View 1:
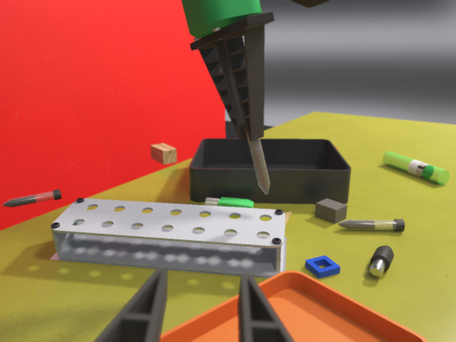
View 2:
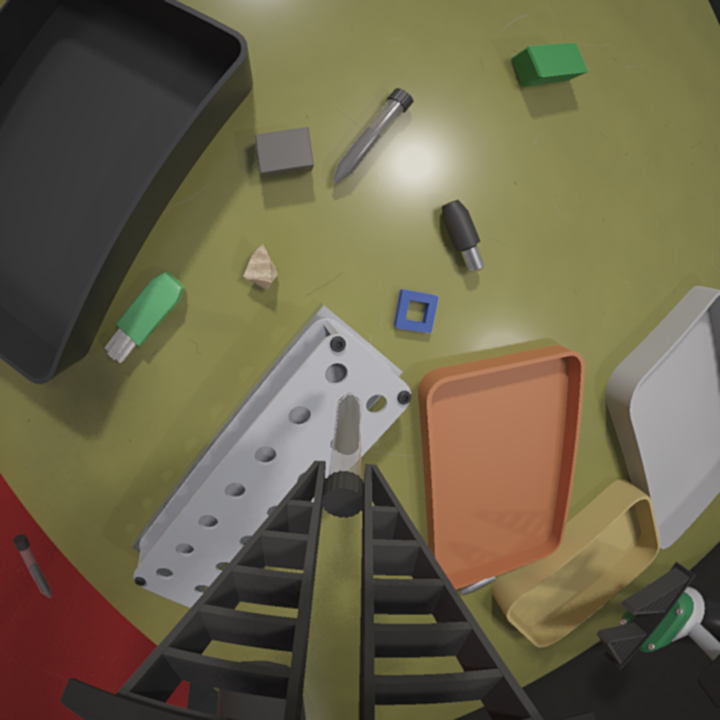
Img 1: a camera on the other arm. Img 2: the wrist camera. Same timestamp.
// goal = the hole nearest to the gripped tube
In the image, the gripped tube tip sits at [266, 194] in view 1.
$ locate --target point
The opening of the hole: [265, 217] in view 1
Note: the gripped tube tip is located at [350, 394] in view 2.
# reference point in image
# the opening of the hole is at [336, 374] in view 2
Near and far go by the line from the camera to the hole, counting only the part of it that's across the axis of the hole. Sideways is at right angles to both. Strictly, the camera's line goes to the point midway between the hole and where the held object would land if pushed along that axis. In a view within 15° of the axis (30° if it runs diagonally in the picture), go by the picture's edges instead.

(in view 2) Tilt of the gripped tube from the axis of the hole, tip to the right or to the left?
Right

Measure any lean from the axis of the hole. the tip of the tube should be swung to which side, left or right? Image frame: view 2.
left

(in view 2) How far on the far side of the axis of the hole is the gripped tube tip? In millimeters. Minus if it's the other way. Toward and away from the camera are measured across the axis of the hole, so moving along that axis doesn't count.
-0.1
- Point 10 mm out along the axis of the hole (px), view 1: [265, 207]
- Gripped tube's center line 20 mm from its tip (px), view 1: [261, 170]
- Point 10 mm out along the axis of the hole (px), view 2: [341, 382]
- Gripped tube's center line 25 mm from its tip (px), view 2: [347, 430]
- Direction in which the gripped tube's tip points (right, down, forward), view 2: [0.01, -0.43, 0.90]
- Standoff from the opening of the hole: 22.5 mm
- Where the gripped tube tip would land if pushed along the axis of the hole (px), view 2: [337, 373]
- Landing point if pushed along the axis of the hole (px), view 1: [266, 217]

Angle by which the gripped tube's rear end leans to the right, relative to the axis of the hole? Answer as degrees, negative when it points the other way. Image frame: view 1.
-13.6

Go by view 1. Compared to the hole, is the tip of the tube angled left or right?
Right.
